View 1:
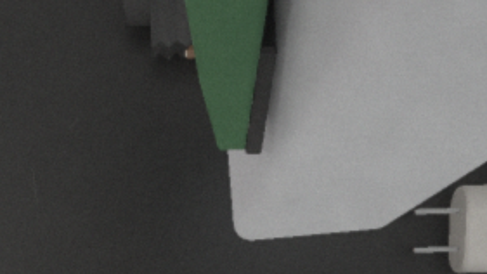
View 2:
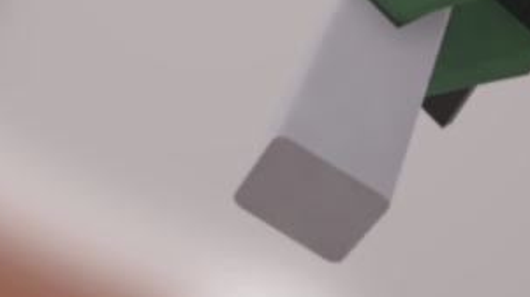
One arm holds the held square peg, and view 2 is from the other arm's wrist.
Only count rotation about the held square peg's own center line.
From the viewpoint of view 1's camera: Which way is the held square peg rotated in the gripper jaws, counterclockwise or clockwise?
counterclockwise
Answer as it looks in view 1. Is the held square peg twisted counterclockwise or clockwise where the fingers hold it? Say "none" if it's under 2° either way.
counterclockwise
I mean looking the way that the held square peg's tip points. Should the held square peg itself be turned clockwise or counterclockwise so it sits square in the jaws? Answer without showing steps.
clockwise
